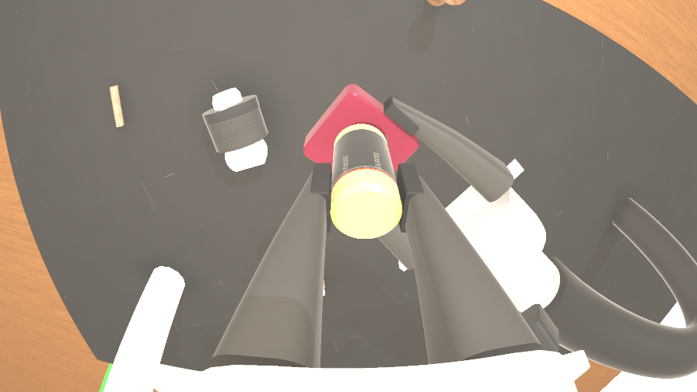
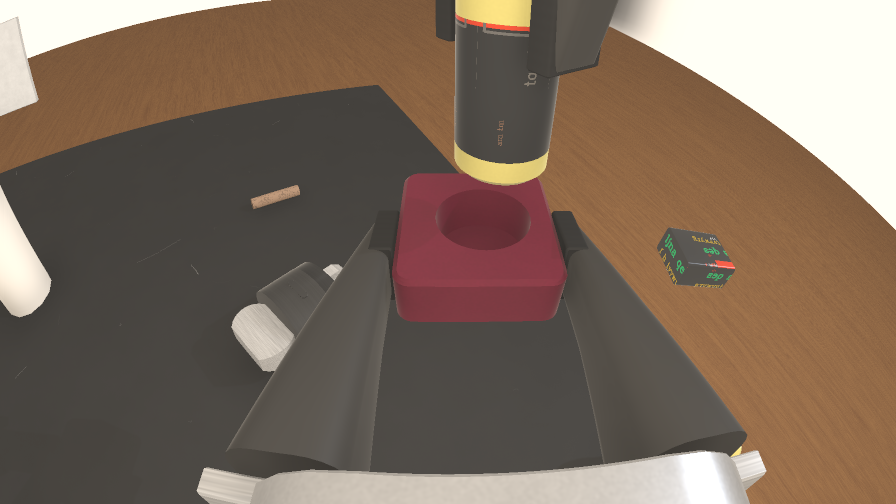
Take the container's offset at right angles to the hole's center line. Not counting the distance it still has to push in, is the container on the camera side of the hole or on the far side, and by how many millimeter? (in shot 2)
On the far side, 7 mm.
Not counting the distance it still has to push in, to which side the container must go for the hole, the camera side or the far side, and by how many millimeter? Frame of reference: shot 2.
To the camera side, 7 mm.
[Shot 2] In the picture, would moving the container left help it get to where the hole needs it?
Yes
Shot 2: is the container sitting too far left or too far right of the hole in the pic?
too far right
